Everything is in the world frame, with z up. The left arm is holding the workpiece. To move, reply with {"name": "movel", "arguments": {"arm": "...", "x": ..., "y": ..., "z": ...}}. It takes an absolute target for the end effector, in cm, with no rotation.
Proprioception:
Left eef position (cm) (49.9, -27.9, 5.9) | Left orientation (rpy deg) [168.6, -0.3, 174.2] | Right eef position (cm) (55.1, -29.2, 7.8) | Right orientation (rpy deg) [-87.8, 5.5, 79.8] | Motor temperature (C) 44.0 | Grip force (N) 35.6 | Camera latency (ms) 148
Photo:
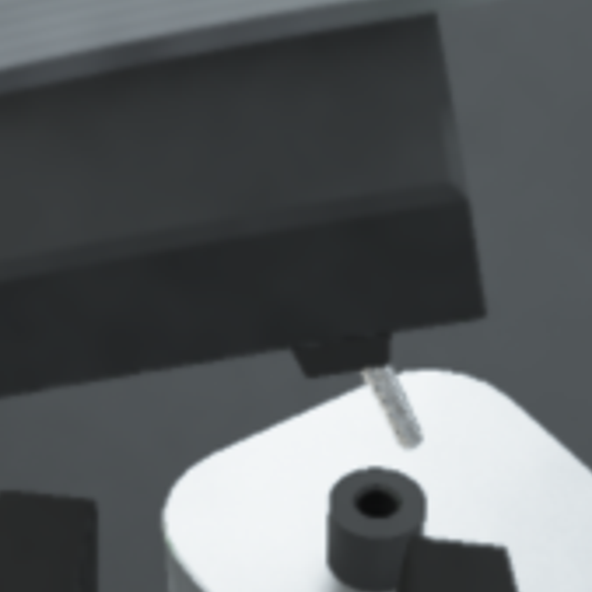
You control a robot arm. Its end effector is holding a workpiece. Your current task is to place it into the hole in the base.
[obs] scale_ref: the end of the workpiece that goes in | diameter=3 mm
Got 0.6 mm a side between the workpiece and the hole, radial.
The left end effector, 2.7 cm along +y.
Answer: {"name": "movel", "arguments": {"arm": "left", "x": 49.9, "y": -25.2, "z": 5.9}}

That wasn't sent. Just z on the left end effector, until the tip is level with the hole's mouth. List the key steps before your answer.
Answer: Now at (49.9, -27.9, 5.9)
Move by (0.0, 0.0, -0.9)
x: 49.9 + 0.0 = 49.9
y: -27.9 + 0.0 = -27.9
z: 5.9 - 0.9 = 5.0
=> {"name": "movel", "arguments": {"arm": "left", "x": 49.9, "y": -27.9, "z": 5.0}}
